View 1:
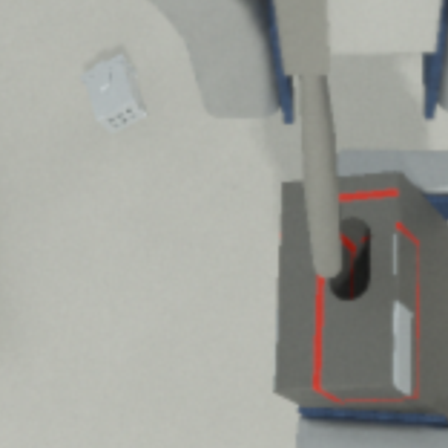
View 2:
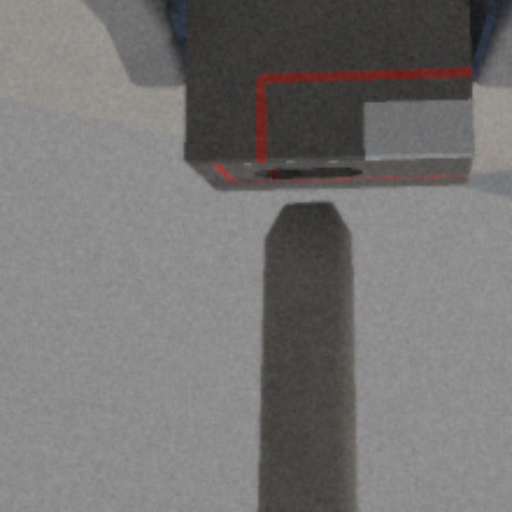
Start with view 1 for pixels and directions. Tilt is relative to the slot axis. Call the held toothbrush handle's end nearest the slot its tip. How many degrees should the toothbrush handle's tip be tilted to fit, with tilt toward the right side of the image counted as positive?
19°

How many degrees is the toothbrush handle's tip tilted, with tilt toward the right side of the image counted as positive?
-19°

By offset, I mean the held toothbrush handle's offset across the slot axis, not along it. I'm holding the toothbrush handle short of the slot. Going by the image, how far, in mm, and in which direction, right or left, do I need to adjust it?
2 mm, right

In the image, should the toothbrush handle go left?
No

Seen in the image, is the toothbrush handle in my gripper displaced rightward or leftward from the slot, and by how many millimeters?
Leftward, 2 mm
